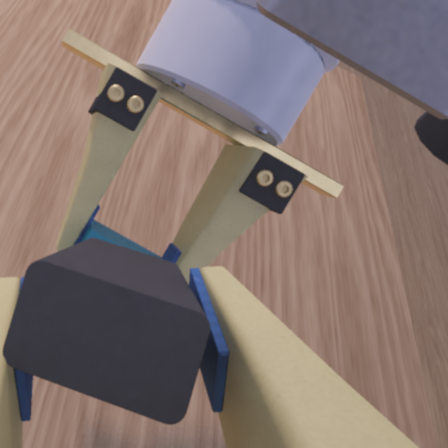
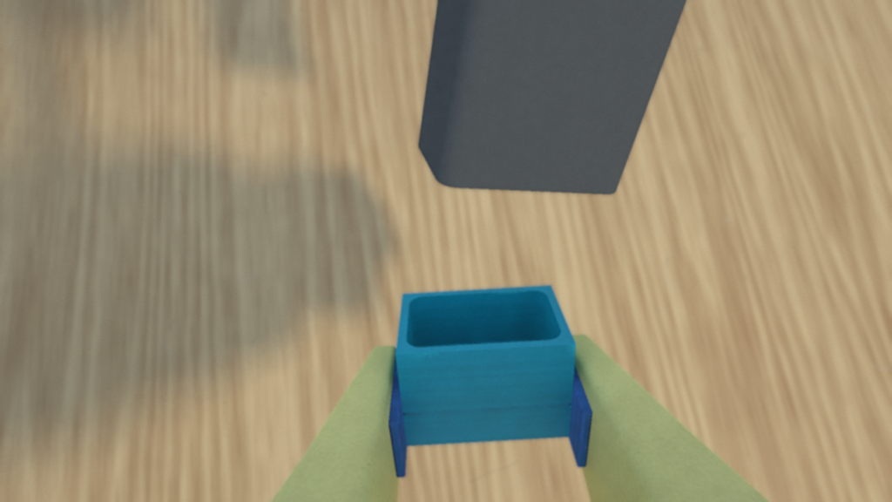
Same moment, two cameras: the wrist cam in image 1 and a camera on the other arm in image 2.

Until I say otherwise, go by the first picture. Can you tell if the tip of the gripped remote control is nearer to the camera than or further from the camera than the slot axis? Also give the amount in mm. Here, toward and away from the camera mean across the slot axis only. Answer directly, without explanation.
nearer, 10.5 mm
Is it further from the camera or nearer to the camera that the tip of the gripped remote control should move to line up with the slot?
further
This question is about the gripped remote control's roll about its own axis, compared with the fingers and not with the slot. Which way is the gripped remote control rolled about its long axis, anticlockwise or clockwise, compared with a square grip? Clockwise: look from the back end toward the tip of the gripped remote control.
clockwise
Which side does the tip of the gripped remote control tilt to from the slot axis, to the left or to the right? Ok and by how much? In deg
right, 5°
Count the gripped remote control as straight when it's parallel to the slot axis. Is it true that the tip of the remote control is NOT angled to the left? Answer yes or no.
yes
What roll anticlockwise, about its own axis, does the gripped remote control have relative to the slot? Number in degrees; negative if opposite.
13
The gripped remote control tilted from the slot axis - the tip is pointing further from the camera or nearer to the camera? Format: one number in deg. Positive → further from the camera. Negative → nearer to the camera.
12
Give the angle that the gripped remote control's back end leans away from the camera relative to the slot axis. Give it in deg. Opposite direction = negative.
-12
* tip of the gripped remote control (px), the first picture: (125, 278)
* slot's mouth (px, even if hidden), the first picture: (117, 278)
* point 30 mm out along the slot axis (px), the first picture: (125, 306)
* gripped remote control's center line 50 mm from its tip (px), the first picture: (115, 305)
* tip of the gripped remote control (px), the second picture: (514, 168)
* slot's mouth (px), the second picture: (480, 316)
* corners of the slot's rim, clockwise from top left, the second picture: (409, 297), (544, 289), (564, 339), (405, 348)
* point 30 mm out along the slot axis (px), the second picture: (476, 181)
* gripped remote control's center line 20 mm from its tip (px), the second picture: (546, 38)
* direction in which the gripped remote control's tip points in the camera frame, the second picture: [-0.16, 0.84, 0.51]
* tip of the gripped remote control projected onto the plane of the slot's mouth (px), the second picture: (513, 341)
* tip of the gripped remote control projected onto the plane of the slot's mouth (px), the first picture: (116, 249)
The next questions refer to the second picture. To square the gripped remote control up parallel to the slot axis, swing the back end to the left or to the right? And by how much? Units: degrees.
left, 13°
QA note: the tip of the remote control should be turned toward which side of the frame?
Right
